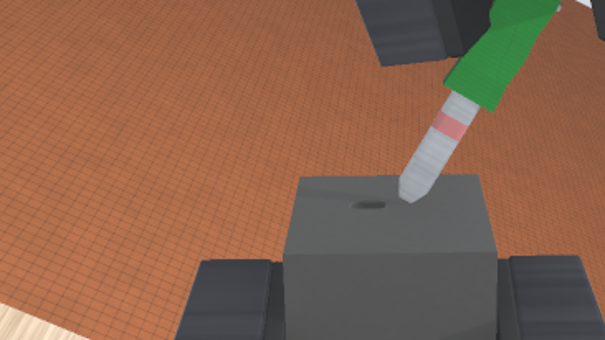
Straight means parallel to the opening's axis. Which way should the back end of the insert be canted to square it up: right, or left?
It should be canted left.
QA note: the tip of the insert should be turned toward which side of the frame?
Right
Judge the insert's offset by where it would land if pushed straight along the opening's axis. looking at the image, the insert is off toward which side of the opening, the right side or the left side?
the right side
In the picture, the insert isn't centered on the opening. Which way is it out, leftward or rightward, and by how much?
Rightward, 4.4 mm
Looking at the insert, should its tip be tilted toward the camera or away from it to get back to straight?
away
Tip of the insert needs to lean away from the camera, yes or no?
Yes
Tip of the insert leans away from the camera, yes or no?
No
